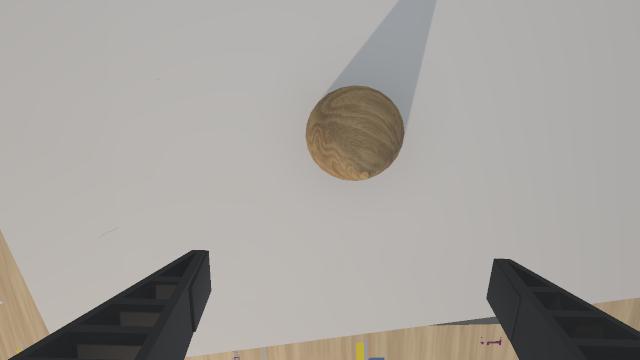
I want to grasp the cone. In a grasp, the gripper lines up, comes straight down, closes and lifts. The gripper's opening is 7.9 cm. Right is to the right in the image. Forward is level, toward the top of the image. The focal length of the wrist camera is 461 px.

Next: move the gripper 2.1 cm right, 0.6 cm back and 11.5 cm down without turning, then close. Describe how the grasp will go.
It's held firmly, and lifts cleanly.
